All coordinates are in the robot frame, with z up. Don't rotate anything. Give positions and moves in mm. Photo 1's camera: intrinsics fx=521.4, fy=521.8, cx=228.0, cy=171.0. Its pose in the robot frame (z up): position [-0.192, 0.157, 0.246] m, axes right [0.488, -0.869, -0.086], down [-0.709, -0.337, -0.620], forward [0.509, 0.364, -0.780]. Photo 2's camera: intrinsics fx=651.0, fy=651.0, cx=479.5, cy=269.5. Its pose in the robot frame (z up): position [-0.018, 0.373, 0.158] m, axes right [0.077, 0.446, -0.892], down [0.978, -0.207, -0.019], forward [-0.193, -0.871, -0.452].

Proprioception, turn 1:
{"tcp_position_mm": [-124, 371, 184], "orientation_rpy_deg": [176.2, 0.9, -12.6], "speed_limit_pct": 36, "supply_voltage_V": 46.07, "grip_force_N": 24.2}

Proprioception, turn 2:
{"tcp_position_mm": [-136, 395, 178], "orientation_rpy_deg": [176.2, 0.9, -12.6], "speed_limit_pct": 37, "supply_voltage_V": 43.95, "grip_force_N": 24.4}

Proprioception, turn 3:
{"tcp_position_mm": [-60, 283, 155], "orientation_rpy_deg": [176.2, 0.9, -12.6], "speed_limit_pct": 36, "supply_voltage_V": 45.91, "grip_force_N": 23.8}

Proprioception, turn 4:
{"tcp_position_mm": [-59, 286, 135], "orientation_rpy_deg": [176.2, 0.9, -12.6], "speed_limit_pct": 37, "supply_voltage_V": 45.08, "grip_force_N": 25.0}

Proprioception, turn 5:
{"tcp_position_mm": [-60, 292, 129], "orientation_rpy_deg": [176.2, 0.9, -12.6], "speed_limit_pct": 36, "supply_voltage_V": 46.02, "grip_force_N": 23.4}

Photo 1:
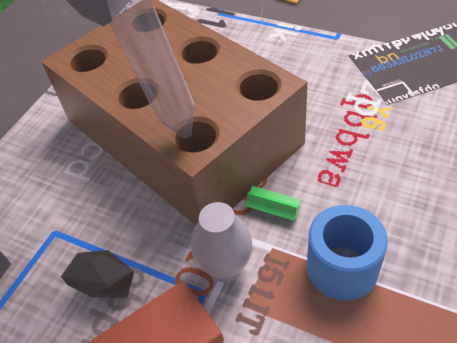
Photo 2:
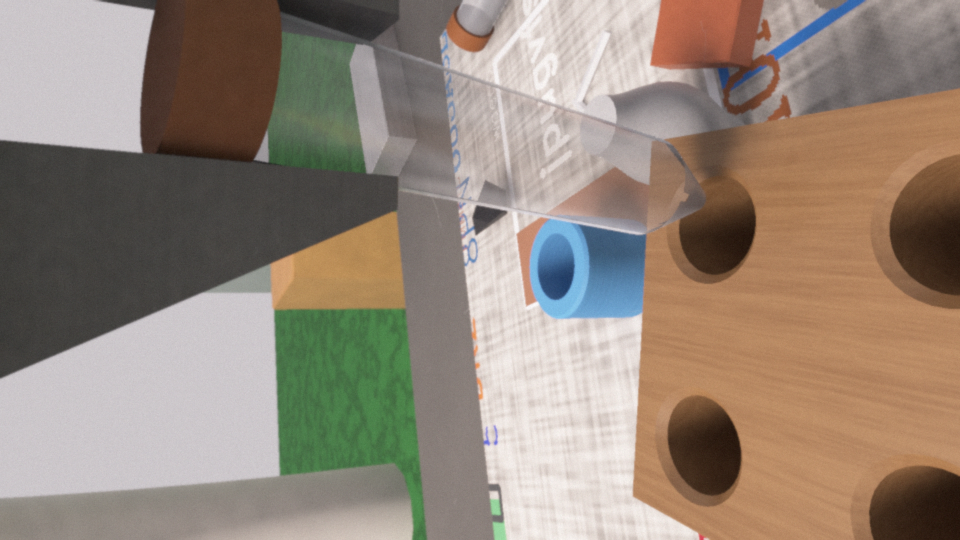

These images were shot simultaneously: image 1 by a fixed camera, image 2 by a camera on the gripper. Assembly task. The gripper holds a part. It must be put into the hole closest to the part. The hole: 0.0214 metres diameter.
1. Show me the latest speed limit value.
36%
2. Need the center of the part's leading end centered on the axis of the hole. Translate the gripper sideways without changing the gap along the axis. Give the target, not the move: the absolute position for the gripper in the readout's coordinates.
[-55, 291, 129]
